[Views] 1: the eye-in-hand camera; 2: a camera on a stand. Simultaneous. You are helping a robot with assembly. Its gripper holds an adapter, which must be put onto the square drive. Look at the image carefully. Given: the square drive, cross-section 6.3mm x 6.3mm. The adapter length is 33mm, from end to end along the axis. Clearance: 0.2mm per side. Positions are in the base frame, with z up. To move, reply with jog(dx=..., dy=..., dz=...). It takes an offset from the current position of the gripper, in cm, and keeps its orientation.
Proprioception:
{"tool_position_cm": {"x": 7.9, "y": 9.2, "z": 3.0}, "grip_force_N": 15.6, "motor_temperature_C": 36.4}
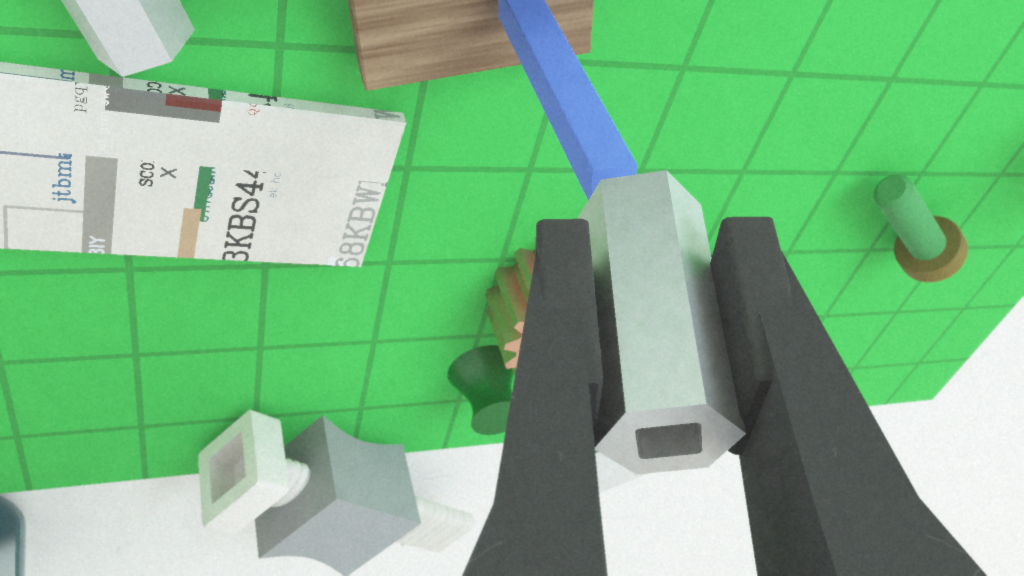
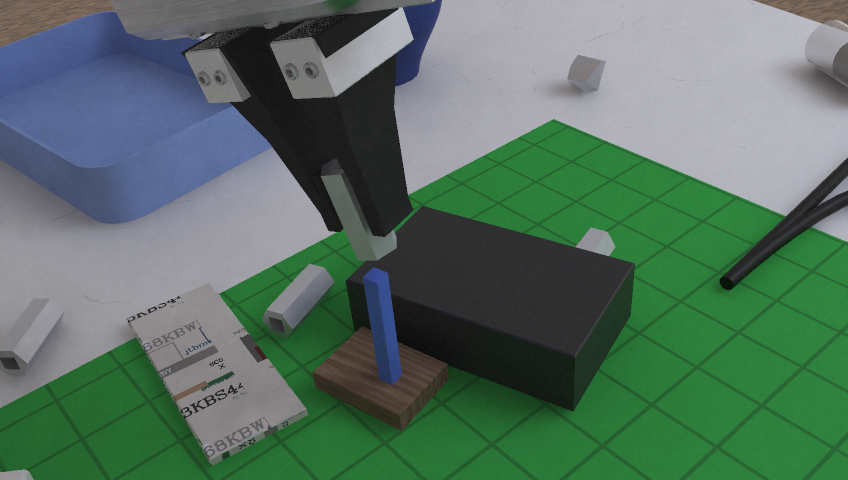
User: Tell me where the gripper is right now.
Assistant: {"x": 7.9, "y": 9.2, "z": 3.0}

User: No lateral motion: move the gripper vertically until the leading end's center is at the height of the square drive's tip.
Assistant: jog(dx=0.0, dy=0.0, dz=-0.9)

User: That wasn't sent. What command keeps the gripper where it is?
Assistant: jog(dx=0.0, dy=0.0, dz=0.0)
